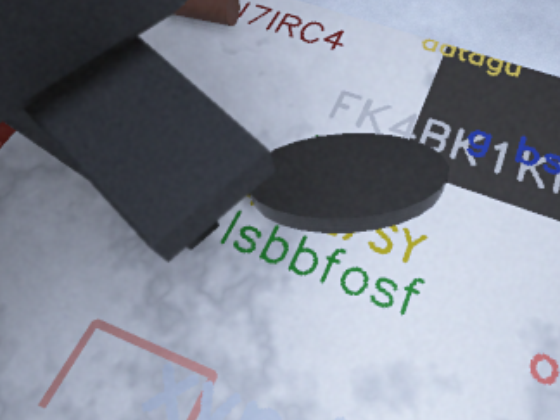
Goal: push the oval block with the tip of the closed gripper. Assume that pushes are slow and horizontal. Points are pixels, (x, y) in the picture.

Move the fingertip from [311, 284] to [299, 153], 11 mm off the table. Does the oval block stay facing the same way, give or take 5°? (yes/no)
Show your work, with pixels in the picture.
In the picture, it goes mostly up.
The center of mass is at [348, 182].
The push's line passes left of the center of mass.
Pushing up, left of the center of mass, turns it clockwise.
Answer: no
